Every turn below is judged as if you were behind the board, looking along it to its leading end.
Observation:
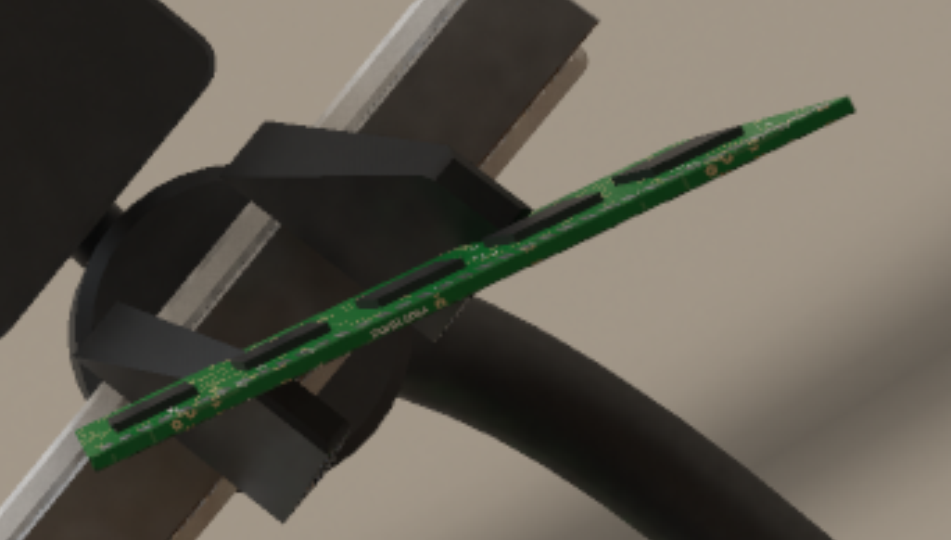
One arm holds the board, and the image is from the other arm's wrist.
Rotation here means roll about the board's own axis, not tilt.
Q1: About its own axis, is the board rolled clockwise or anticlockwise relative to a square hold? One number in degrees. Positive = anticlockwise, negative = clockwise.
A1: 24.9
